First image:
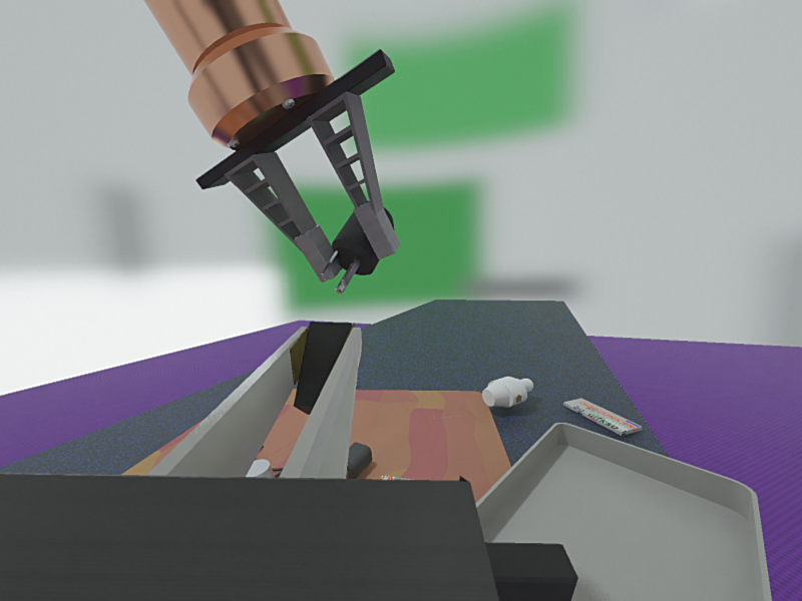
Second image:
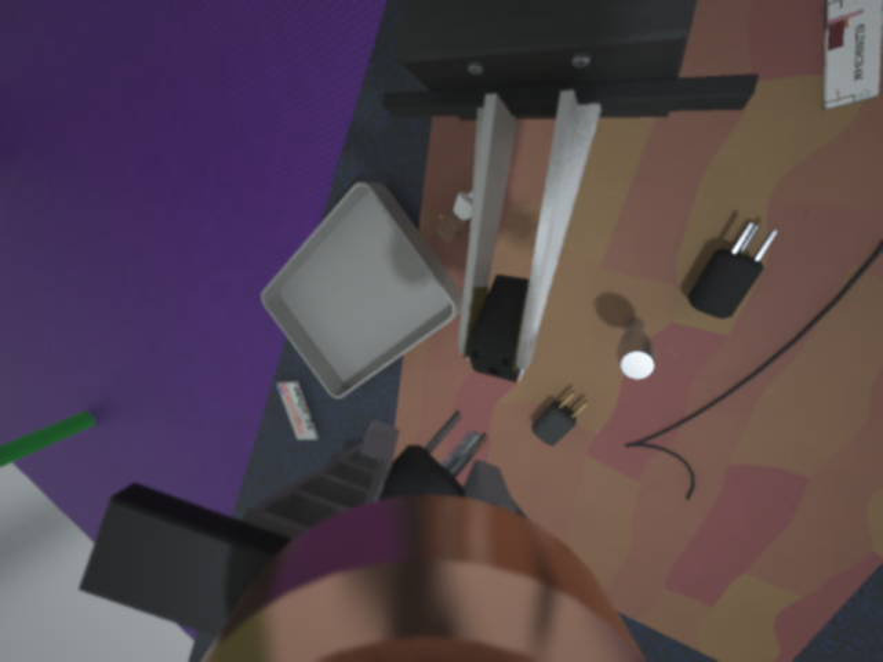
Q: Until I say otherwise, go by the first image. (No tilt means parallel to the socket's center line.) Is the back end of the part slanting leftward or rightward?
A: It slants rightward.
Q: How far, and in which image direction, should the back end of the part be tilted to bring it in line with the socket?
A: 20.1° to the left
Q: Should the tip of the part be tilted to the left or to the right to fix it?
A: The tip should be tilted to the right.
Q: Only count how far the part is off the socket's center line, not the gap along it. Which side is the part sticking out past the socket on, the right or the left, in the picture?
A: left
